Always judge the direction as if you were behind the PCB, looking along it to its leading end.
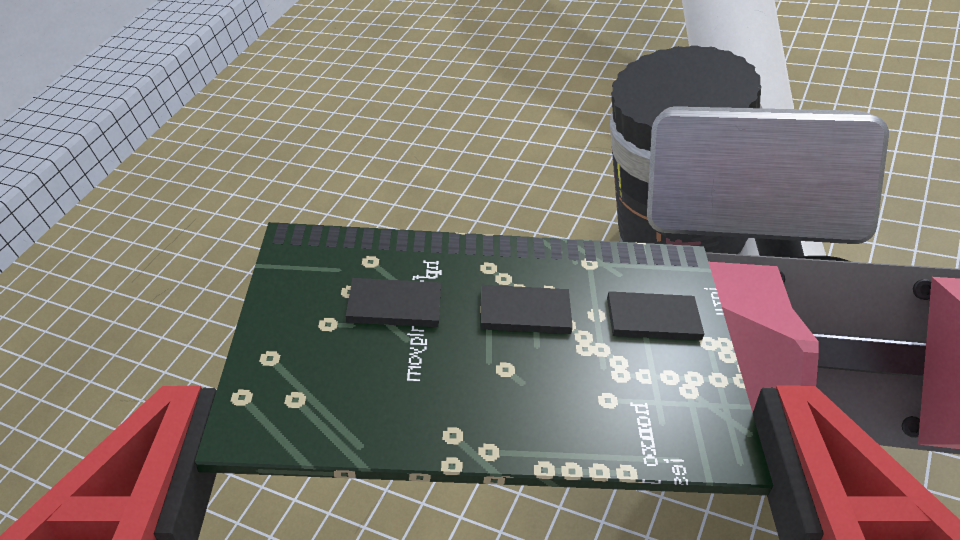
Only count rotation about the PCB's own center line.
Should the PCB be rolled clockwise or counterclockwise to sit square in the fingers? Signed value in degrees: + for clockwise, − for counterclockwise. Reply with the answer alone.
-4

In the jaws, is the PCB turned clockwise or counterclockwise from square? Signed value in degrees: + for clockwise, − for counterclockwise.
4
